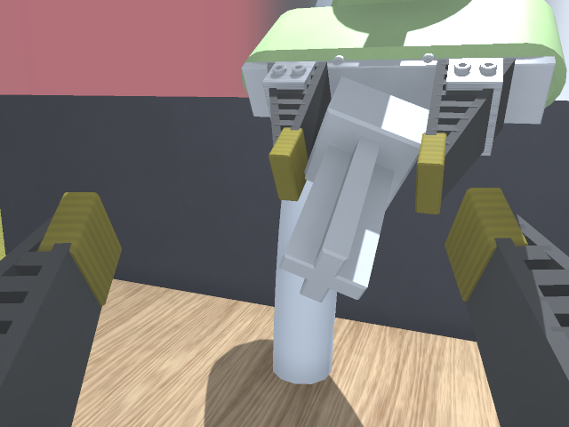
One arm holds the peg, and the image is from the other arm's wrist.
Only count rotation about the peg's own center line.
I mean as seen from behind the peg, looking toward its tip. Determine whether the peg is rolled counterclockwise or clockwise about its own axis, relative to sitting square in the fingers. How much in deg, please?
24 degrees counterclockwise
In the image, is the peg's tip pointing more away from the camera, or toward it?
toward
